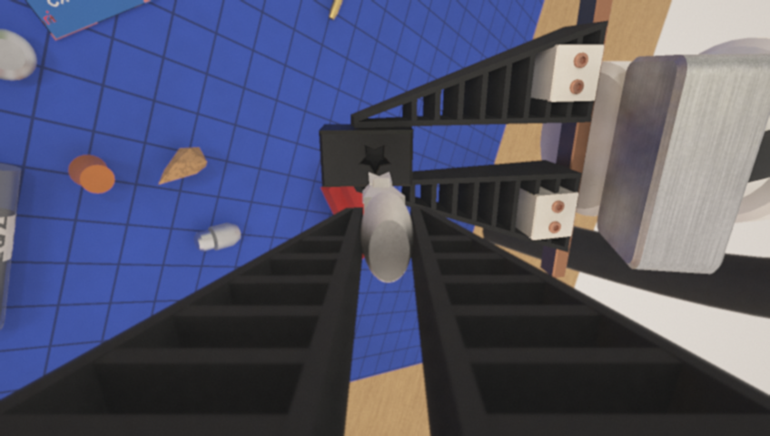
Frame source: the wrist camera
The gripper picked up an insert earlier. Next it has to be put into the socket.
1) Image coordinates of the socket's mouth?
(374, 158)
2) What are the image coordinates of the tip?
(379, 185)
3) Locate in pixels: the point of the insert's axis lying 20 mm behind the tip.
(382, 210)
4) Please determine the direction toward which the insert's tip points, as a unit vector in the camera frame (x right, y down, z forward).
[-0.06, -0.35, 0.93]
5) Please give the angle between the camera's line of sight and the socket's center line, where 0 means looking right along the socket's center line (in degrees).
12 deg
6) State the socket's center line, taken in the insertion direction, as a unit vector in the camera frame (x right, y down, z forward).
[-0.02, -0.35, 0.94]
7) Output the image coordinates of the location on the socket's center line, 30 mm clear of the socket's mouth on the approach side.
(374, 186)
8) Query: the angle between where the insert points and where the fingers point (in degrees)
3 deg
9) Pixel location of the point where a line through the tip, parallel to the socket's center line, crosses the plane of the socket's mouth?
(378, 167)
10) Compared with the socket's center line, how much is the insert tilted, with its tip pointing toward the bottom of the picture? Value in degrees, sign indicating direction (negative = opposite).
0
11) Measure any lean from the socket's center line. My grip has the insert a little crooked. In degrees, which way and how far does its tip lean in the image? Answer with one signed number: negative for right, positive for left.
2°
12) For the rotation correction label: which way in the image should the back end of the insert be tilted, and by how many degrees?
Left, 2°
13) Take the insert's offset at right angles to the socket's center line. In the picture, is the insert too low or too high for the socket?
It's too low in the picture.
